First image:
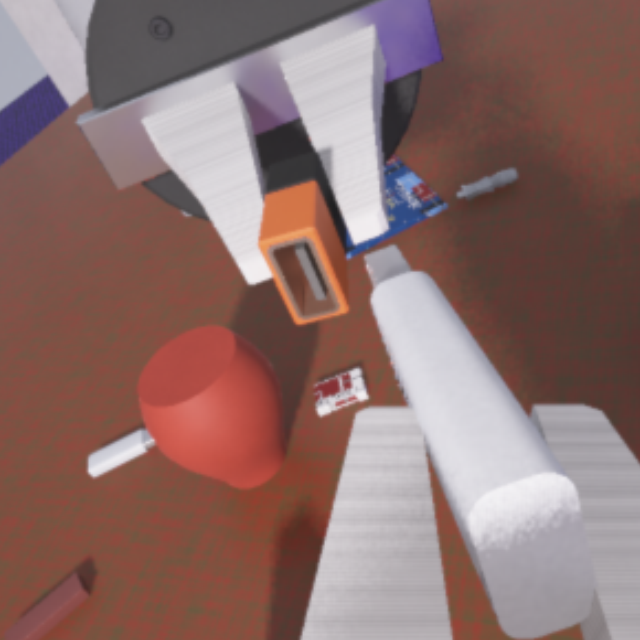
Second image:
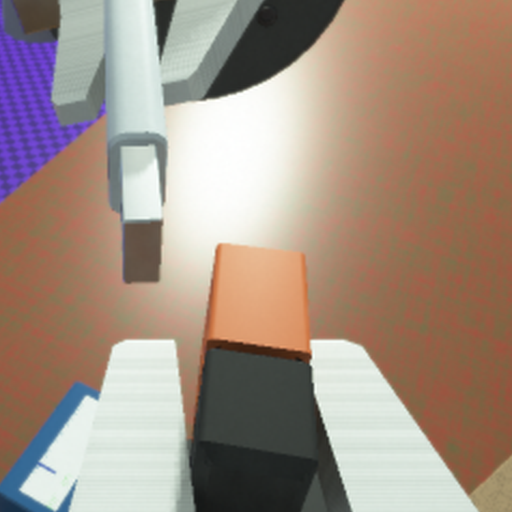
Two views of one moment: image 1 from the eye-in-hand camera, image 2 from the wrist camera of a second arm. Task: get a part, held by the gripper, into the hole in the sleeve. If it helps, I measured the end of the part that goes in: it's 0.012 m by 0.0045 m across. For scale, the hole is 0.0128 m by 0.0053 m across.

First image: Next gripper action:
Swing the part's tail end 8° left and 15° to the far side, pivoting on its leading end. Shift the part 11.9 mm left and 2.9 mm to the far side. Then guide it straight in.
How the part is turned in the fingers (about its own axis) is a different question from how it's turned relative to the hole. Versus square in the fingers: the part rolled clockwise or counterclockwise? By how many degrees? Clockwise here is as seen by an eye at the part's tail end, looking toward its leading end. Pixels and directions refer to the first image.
counterclockwise, 18°
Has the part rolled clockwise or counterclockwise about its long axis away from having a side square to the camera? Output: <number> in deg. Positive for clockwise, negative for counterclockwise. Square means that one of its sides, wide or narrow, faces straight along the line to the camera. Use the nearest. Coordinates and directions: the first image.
9
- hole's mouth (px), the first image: (304, 280)
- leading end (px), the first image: (392, 289)
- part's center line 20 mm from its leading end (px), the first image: (431, 364)
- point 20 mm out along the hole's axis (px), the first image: (299, 382)
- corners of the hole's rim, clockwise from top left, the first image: (271, 250), (307, 240), (336, 308), (302, 316)
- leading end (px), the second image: (142, 254)
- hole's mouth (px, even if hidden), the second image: (249, 303)
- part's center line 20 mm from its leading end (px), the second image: (134, 136)
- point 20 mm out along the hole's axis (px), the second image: (253, 194)
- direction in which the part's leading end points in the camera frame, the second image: [0.01, 0.78, -0.63]
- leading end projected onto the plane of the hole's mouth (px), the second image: (133, 291)
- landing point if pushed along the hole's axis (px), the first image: (388, 261)
